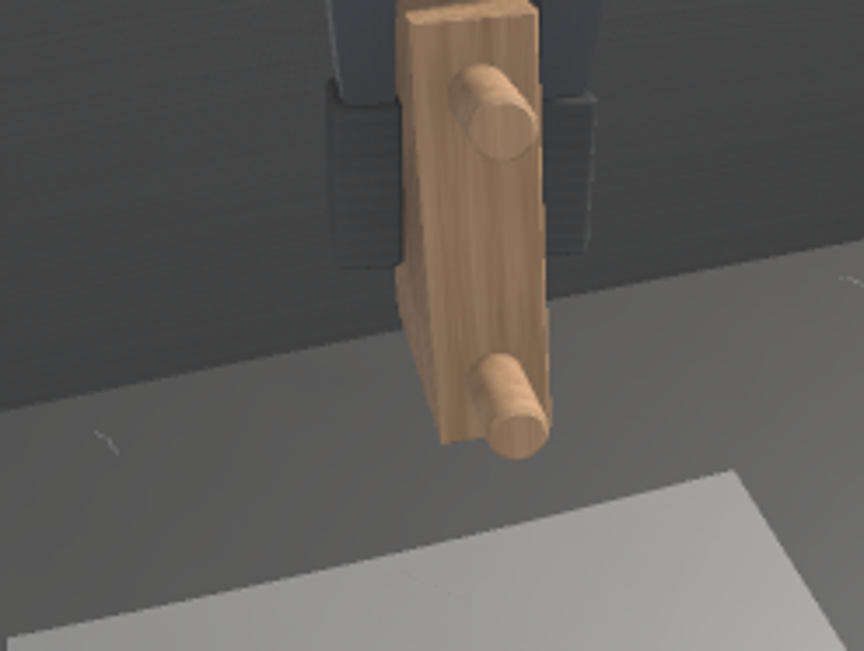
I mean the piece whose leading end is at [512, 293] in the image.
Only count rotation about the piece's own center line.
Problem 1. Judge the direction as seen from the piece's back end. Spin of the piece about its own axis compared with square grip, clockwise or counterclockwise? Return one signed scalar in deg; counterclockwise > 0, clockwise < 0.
-3.9
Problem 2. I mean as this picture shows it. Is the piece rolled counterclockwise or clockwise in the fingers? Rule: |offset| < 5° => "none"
none
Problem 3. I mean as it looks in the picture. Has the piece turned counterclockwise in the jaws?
Yes
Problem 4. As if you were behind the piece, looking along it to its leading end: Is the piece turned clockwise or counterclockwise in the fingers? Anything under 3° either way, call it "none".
Clockwise
